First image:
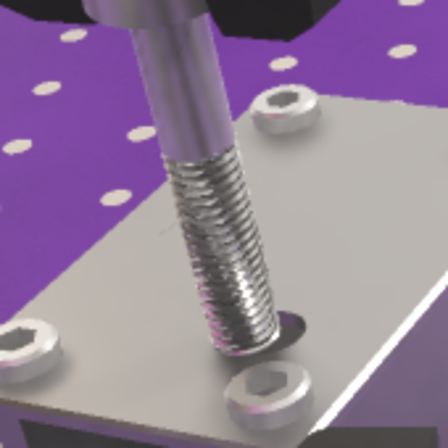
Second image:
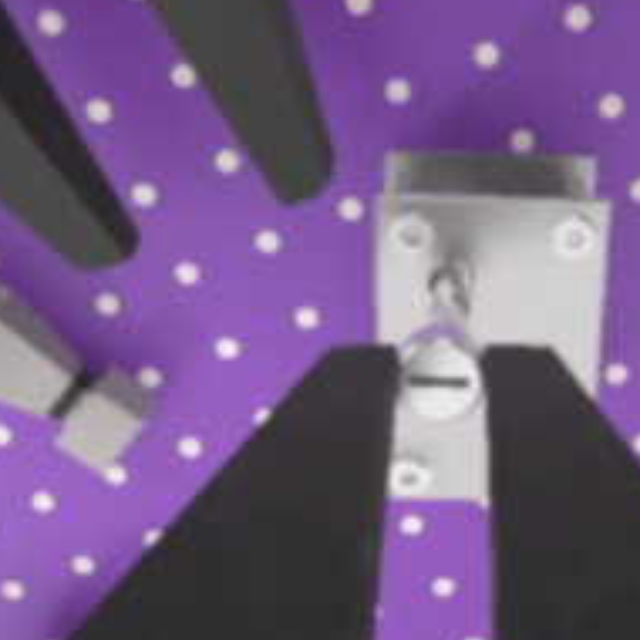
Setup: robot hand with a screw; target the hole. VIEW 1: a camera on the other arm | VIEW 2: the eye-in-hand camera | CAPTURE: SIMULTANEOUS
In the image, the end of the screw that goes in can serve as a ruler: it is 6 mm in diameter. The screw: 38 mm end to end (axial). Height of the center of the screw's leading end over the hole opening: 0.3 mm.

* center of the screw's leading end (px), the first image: (246, 335)
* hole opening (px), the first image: (269, 332)
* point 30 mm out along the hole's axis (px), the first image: (187, 9)
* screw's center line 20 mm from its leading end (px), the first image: (196, 134)
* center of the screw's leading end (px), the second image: (456, 278)
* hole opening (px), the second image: (448, 284)
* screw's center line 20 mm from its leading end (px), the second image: (448, 326)
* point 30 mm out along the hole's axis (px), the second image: (444, 374)
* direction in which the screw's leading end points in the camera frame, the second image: [0.05, -0.32, 0.95]
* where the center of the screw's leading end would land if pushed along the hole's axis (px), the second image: (456, 277)
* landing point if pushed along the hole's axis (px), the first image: (247, 338)
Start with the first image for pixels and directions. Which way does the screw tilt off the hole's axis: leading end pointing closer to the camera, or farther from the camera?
farther
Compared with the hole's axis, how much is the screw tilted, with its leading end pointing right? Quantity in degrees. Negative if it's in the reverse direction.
0
